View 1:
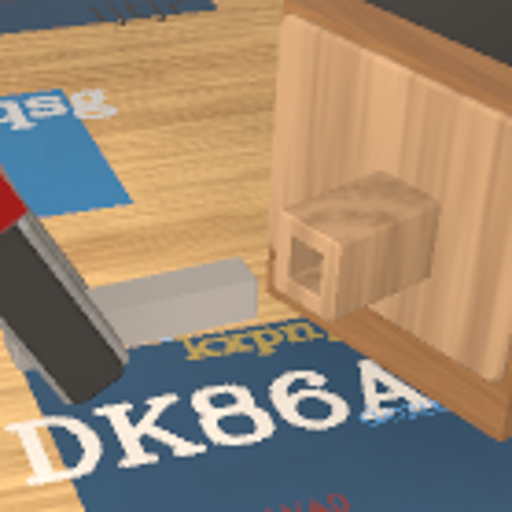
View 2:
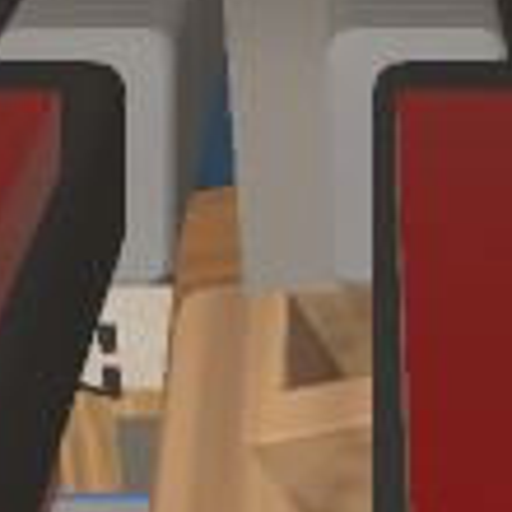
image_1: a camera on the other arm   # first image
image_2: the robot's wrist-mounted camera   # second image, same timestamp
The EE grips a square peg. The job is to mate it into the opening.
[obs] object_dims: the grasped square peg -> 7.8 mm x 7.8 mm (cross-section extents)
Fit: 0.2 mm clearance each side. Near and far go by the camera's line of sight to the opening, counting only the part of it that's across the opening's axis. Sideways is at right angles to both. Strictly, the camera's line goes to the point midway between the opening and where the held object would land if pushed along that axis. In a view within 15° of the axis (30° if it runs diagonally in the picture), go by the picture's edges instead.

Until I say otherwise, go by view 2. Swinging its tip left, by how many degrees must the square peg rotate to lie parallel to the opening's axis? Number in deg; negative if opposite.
-17
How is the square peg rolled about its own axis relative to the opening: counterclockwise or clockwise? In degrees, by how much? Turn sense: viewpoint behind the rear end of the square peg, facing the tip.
0°
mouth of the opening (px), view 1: [304, 267]
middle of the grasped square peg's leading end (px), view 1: [249, 286]
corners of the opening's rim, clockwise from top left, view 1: [290, 236], [322, 255], [318, 297], [287, 278]
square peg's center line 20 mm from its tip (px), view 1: [141, 310]
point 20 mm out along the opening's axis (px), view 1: [218, 304]
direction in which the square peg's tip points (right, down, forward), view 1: [0.93, -0.25, 0.26]
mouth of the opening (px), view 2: [331, 327]
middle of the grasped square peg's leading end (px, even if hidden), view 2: [295, 249]
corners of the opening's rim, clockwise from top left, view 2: [288, 287], [375, 270], [377, 370], [284, 387]
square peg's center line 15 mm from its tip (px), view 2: [290, 132]
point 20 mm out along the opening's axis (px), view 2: [248, 198]
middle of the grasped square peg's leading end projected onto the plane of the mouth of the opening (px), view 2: [342, 324]
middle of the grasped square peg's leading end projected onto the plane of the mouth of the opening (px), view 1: [300, 265]
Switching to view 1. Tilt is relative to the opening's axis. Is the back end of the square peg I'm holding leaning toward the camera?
No.
